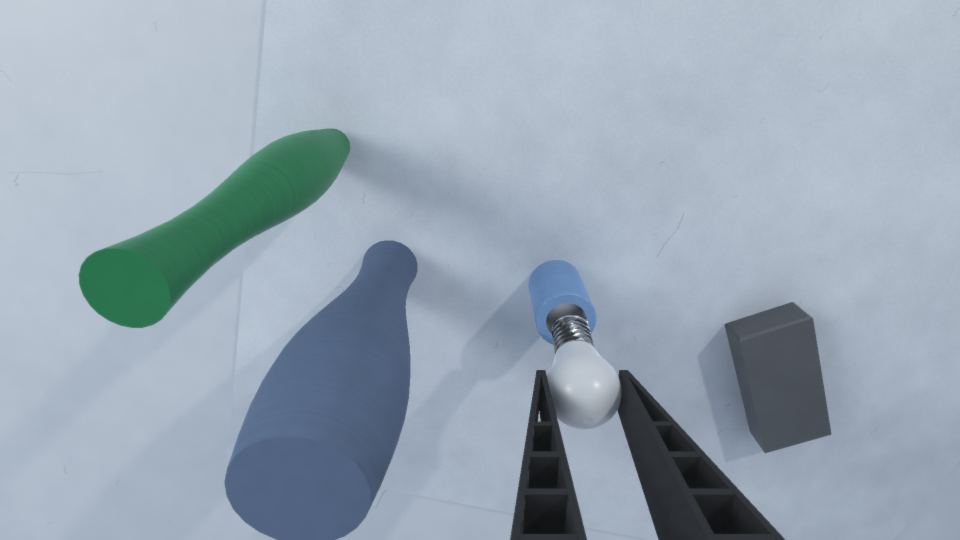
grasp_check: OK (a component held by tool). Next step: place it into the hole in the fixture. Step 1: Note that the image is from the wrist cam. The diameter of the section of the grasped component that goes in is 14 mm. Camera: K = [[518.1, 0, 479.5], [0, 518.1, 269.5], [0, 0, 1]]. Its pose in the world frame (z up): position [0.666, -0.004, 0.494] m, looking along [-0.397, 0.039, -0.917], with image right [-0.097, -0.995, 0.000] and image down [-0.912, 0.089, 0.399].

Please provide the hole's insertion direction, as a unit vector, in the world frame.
[0.00, 0.00, -1.00]
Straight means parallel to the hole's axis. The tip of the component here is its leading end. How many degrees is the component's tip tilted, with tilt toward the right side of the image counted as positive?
4°
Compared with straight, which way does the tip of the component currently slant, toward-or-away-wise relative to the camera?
Toward the camera
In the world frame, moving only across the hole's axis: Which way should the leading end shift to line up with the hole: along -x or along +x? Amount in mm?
-x, 3.1 mm
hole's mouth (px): (566, 321)
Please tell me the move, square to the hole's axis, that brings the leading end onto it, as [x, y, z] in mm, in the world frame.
[-3.1, -0.1, 0.0]
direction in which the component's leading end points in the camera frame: [0.01, -0.58, 0.82]
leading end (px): (570, 328)
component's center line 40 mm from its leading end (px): (587, 417)
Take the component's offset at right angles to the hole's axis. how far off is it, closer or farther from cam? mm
closer, 3.1 mm
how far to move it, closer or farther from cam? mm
farther, 3.1 mm
